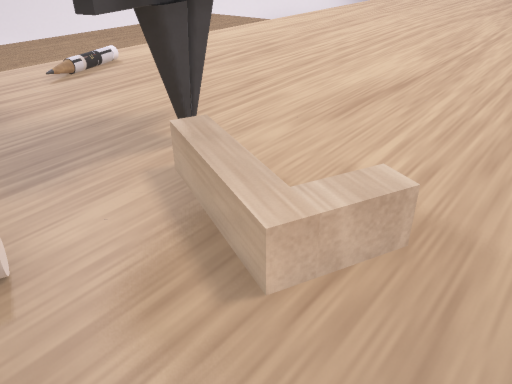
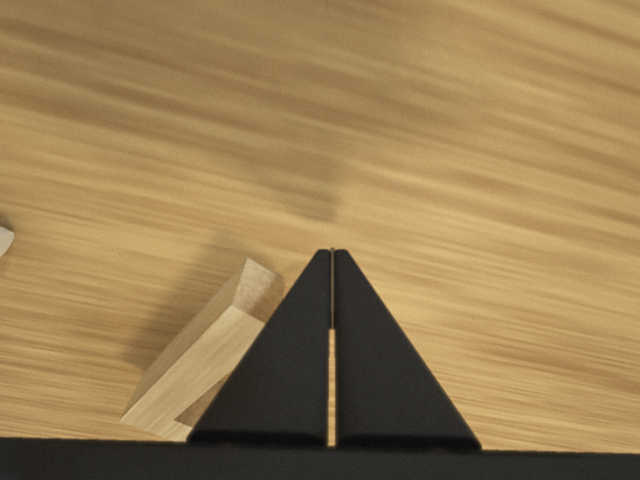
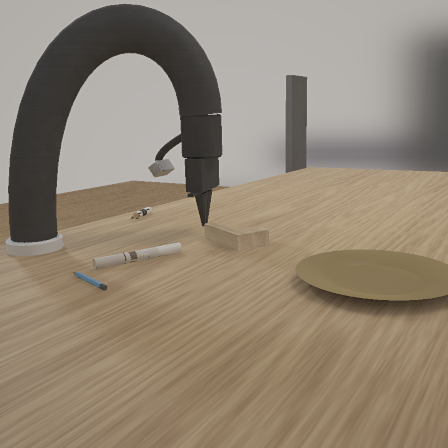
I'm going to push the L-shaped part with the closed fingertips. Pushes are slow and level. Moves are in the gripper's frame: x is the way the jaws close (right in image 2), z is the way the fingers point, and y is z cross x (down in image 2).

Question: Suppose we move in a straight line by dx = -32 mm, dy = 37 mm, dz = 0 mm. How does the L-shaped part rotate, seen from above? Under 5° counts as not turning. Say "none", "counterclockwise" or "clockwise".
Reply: none

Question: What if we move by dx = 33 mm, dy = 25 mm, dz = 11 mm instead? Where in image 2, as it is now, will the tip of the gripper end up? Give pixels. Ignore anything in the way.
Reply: [412, 288]
